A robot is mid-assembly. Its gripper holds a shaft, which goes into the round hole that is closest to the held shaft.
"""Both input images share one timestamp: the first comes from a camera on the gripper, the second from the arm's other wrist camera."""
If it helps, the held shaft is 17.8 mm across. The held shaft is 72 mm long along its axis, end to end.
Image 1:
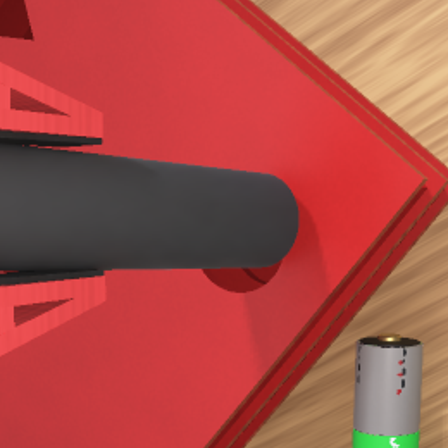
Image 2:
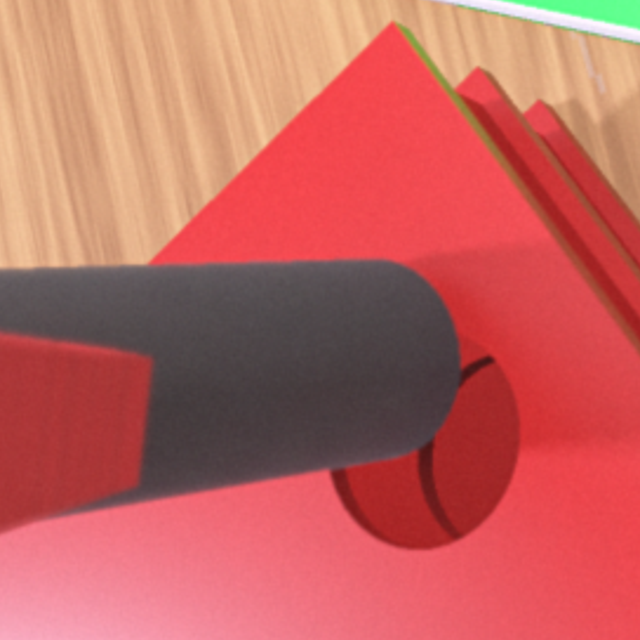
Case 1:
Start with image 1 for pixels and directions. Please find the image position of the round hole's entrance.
(238, 241)

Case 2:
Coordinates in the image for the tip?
(259, 220)

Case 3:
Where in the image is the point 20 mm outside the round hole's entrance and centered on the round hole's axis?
(187, 245)

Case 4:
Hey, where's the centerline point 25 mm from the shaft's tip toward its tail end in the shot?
(171, 215)

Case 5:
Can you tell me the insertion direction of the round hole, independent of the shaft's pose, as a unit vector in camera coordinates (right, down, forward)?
[0.34, 0.01, 0.94]

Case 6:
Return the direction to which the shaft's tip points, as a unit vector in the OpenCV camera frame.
[0.52, 0.05, 0.86]

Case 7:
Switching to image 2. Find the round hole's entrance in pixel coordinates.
(421, 438)

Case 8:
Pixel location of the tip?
(376, 359)

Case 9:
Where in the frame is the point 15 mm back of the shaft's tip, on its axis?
(270, 369)

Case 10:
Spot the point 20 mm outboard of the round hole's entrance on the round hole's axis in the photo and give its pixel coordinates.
(296, 415)

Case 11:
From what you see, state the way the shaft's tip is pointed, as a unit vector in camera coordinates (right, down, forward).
[0.50, -0.06, 0.86]

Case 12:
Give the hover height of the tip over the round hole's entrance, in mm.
3.1

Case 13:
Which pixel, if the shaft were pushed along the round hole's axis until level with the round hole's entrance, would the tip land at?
(394, 363)

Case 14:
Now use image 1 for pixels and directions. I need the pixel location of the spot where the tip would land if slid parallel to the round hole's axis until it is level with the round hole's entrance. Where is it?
(266, 219)

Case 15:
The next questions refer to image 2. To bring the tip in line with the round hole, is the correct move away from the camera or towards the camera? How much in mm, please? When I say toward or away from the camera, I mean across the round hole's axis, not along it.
4.3 mm towards

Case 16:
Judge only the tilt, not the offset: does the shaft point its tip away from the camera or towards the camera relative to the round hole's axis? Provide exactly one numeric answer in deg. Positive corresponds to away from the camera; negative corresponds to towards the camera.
-2

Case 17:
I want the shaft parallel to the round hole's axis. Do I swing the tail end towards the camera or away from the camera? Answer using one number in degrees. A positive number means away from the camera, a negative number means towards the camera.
-2

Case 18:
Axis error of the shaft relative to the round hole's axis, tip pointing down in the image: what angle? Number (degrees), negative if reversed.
-11

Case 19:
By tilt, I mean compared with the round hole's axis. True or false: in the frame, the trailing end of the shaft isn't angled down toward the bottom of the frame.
False
